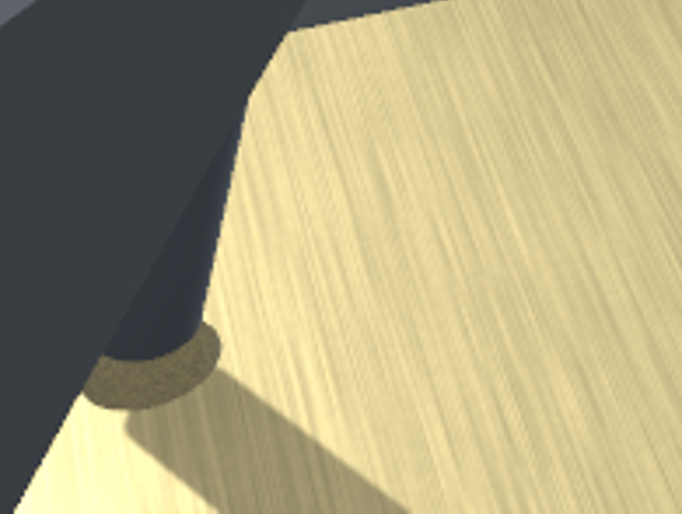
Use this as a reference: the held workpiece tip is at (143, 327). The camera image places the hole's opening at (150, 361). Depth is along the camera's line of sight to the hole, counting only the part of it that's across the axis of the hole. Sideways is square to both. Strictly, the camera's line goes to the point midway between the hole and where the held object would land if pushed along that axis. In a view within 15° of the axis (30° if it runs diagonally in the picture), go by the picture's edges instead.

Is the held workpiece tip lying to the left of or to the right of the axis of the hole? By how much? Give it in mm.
Left, 0.4 mm
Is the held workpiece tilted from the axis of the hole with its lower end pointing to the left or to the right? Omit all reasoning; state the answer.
Left
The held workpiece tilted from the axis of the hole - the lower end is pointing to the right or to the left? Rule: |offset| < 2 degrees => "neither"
Left
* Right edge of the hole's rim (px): (221, 345)
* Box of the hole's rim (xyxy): [78, 315, 221, 411]
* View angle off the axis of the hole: 46 degrees
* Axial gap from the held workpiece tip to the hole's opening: 4.0 mm
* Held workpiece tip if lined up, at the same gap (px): (149, 319)
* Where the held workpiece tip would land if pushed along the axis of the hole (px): (144, 370)
